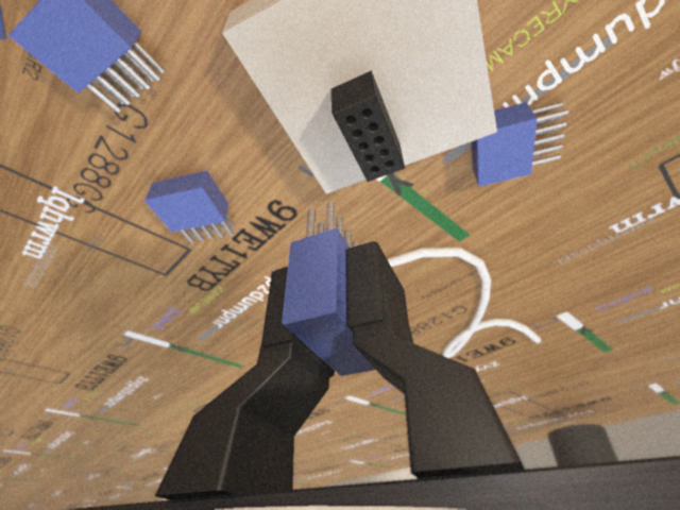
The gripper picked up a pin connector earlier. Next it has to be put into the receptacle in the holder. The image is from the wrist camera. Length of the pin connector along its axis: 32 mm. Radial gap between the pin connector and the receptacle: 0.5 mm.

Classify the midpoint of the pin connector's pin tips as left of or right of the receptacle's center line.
left
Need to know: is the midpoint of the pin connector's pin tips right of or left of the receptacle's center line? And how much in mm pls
11.2 mm left
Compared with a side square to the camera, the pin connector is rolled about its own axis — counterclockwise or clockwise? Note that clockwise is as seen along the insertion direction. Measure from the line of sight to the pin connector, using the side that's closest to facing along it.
counterclockwise
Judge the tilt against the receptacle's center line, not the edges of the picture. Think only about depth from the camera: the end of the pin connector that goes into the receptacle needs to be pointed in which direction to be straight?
Toward the camera
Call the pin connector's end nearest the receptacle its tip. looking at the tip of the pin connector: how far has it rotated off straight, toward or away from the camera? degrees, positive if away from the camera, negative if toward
+1.7°
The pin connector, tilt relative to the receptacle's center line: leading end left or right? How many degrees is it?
1.5 degrees right
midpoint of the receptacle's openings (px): [371, 143]
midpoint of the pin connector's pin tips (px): [338, 234]
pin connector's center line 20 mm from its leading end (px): [338, 299]
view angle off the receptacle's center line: 35.8 degrees
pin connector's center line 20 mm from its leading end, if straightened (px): [341, 301]
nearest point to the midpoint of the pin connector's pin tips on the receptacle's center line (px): [382, 228]
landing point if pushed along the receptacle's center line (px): [335, 149]
